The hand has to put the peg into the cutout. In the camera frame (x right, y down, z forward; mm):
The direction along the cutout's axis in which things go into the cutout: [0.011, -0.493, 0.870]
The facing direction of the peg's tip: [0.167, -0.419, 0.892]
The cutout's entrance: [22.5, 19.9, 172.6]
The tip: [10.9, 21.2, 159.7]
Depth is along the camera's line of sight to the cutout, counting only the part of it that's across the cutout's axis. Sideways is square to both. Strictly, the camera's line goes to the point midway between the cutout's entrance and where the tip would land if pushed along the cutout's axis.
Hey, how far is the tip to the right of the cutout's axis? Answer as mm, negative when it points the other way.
-10.5
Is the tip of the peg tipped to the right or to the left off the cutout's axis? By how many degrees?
8° right
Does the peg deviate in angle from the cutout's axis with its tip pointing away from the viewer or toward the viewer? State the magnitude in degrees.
6° away
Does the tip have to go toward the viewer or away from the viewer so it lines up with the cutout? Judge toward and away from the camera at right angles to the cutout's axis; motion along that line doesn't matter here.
away
